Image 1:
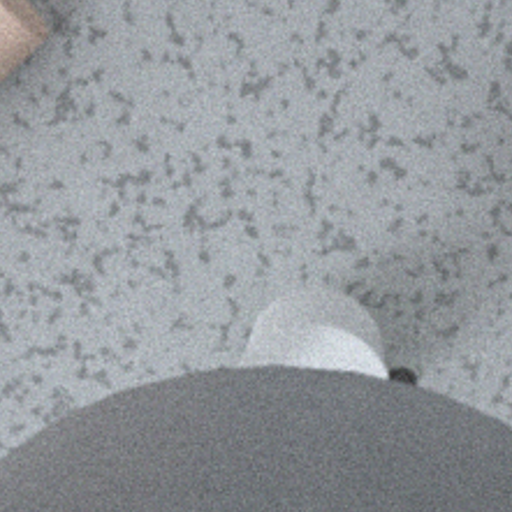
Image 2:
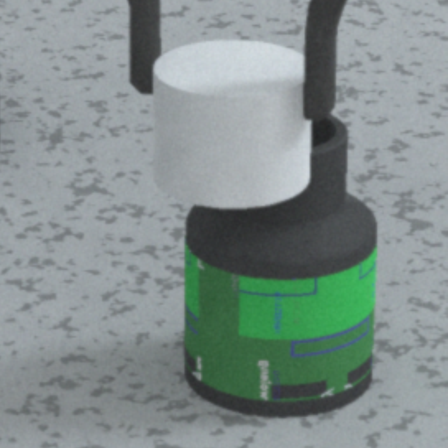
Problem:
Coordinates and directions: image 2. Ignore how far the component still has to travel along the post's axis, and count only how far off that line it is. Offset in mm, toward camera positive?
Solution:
26 mm
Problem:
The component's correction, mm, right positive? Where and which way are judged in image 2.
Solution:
10 mm
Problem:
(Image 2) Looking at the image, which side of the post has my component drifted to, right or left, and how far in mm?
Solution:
Left, 10 mm
